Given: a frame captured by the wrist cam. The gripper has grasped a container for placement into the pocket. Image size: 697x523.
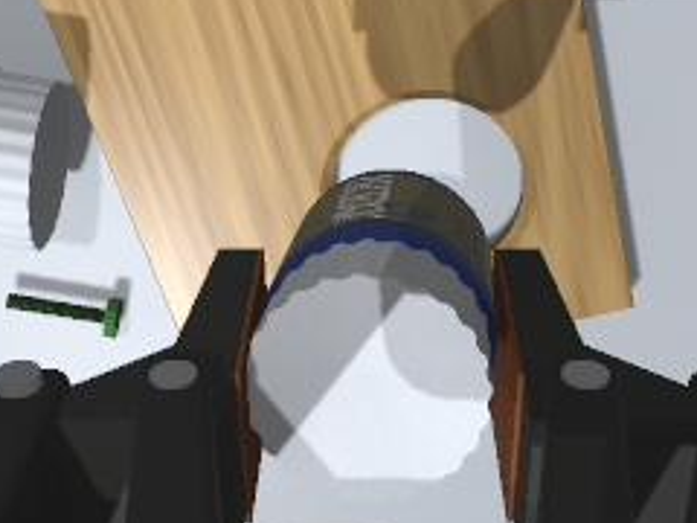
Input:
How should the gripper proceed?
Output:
Tilt the container's tail end 3.7 degrees right and 8.9 degrees away from the camera, pivoting on its leading end. Shift the container 6.1 mm right and 4.0 mm away from the camera. Then guide it straight in.

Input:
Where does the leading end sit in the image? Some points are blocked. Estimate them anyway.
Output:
(392, 263)

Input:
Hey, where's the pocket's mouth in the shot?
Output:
(428, 195)

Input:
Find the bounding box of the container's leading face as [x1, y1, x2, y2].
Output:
[308, 180, 477, 341]

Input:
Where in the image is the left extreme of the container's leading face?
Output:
(308, 266)

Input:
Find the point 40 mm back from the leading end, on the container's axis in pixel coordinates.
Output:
(368, 380)

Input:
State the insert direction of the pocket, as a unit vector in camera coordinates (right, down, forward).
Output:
[0.00, -0.53, 0.85]

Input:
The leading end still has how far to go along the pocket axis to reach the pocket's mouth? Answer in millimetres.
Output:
31.8 mm

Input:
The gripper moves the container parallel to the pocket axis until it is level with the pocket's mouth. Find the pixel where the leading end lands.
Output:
(390, 175)

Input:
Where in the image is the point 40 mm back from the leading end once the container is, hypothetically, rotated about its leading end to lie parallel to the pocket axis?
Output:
(395, 428)
